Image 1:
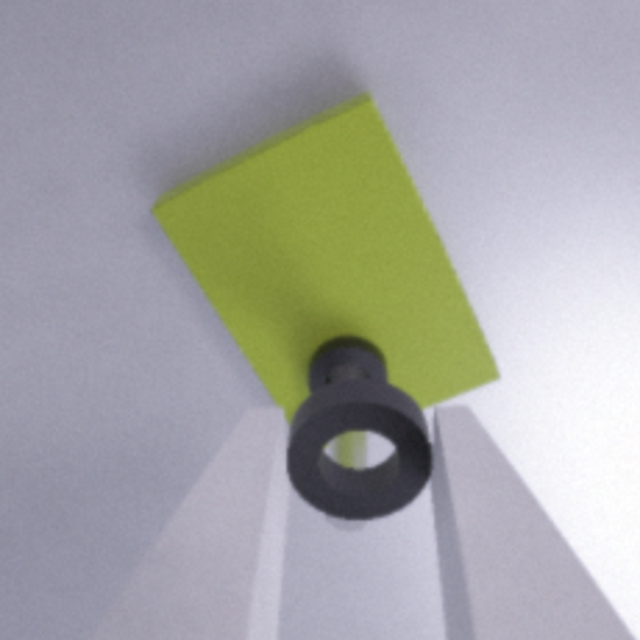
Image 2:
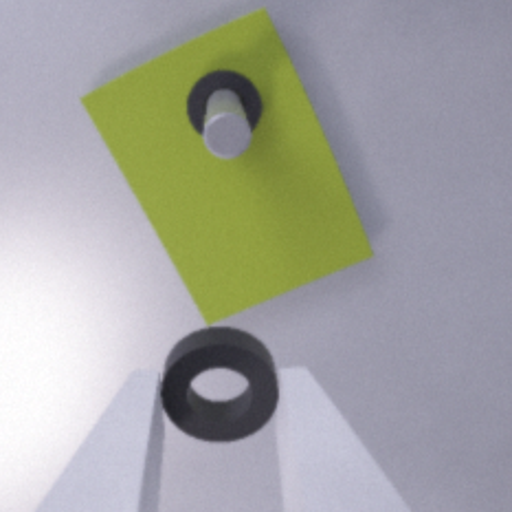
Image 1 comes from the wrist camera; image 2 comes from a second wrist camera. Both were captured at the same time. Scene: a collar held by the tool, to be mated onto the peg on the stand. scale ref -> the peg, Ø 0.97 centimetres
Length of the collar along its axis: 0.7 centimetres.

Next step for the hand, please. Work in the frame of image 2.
Move the collar 2.7 mm to the right and 40.2 mm toward the viewer. Then guide it straight on.
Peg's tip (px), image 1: [348, 517]
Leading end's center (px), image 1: [359, 437]
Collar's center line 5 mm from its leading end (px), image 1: [359, 456]
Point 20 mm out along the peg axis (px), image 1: [348, 586]
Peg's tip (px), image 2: [227, 136]
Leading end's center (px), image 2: [219, 375]
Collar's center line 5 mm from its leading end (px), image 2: [219, 390]
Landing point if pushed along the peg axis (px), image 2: [219, 314]
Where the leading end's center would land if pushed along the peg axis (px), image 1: [356, 350]
